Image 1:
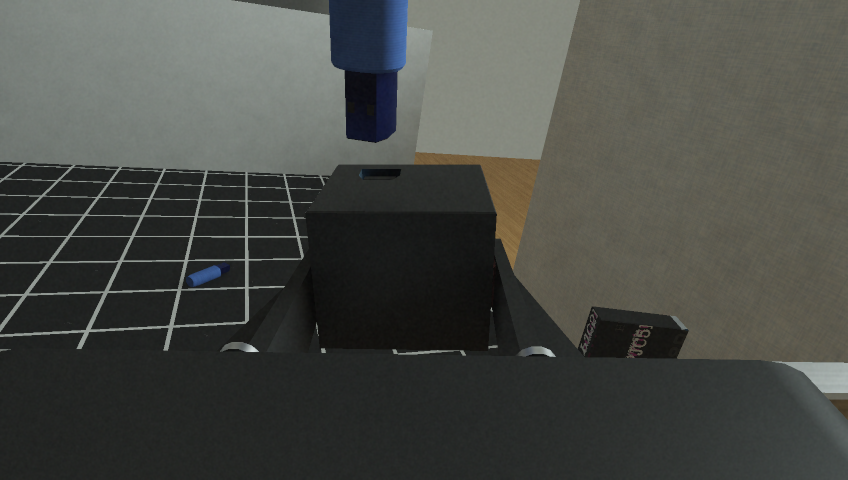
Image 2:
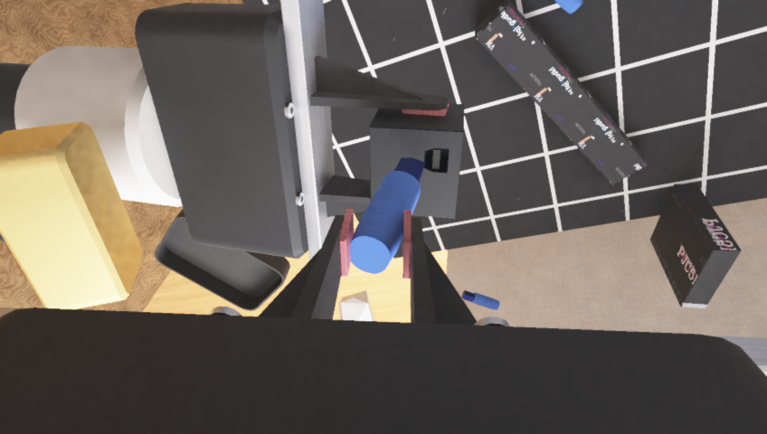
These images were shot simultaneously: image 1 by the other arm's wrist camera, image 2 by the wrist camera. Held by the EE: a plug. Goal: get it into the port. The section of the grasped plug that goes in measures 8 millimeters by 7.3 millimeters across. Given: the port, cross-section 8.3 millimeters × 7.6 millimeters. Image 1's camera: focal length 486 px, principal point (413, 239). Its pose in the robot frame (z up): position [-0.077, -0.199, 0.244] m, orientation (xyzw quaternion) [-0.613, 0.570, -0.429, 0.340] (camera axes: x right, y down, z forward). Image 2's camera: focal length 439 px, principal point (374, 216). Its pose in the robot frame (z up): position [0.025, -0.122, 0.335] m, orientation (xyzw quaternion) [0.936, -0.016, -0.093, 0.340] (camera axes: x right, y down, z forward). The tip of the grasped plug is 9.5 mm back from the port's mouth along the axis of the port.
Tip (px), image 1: (368, 134)
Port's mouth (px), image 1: (379, 174)
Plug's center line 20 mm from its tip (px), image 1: (368, 13)
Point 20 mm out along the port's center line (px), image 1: (375, 69)
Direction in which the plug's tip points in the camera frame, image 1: [-0.05, 0.86, 0.52]
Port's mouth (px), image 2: (436, 160)
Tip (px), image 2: (410, 169)
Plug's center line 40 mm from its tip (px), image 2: (370, 251)
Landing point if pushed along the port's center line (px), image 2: (413, 156)
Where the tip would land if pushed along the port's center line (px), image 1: (371, 184)

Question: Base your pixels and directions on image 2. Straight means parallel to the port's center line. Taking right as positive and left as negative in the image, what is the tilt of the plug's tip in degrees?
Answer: 6°

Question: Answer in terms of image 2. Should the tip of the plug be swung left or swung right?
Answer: It should be swung left.

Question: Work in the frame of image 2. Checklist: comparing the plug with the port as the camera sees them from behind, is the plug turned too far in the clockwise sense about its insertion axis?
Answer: Yes

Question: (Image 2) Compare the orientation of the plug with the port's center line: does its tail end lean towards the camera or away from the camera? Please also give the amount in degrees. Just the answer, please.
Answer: Away, 4°

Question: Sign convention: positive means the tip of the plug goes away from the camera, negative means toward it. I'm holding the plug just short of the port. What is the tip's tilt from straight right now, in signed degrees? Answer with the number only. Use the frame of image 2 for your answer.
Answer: -4

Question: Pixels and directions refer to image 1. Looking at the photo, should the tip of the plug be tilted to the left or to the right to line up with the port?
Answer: To the right.

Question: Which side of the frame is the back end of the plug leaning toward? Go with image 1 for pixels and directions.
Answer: Right

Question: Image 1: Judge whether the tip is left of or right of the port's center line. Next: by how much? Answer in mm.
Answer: Left, 1.8 mm

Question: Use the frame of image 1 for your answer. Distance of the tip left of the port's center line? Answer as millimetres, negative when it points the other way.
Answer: 1.8
